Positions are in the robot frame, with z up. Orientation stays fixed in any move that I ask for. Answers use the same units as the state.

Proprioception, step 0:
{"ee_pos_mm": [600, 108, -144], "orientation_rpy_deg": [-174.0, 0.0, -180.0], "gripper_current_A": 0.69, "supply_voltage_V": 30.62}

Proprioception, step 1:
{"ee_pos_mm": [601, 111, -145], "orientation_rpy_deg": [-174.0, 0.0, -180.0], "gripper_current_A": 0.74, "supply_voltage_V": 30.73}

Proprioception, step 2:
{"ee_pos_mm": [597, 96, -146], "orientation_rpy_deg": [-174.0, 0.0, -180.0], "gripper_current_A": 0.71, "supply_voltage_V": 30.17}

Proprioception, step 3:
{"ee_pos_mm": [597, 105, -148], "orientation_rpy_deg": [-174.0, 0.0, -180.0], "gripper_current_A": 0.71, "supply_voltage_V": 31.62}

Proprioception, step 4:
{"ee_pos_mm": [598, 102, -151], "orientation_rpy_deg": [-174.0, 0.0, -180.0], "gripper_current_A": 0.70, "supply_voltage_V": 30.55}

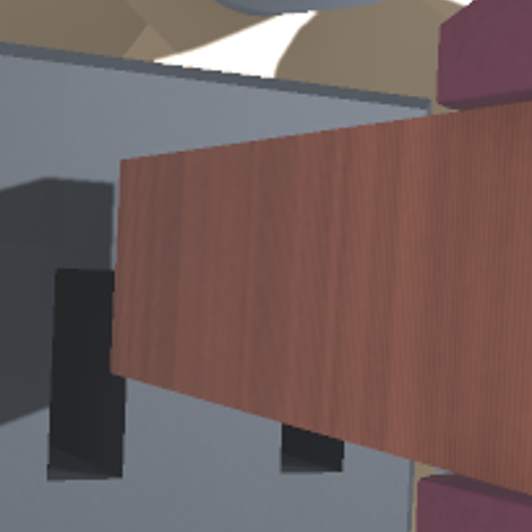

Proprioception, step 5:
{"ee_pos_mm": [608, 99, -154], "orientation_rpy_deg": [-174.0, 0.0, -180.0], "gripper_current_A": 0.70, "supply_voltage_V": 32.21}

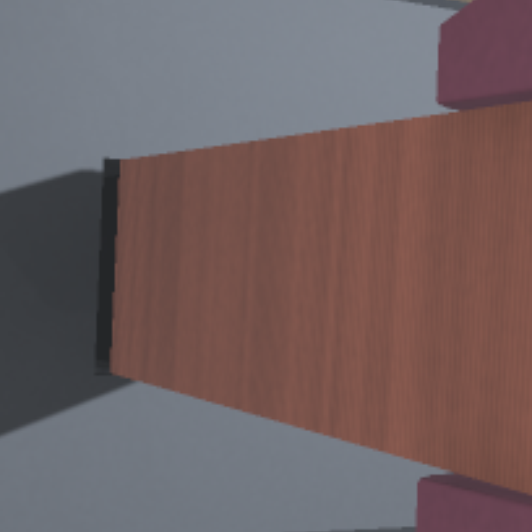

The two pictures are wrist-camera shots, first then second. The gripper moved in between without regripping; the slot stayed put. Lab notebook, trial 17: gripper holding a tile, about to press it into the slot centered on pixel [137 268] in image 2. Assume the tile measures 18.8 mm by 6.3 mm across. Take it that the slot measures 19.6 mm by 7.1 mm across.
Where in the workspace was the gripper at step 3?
[597, 105, -148]
